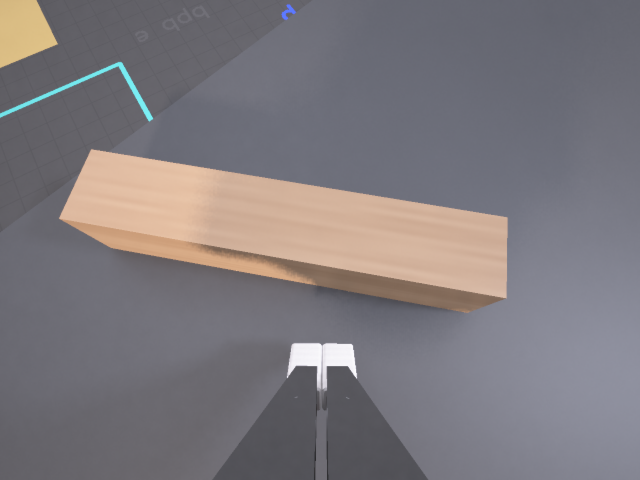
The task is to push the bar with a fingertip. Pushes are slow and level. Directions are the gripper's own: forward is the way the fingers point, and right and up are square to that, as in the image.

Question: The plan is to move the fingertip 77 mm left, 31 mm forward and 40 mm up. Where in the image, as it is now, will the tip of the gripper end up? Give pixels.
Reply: (107, 203)

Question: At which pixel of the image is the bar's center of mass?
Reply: (286, 234)

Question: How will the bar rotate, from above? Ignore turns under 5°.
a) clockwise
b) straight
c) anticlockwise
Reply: a
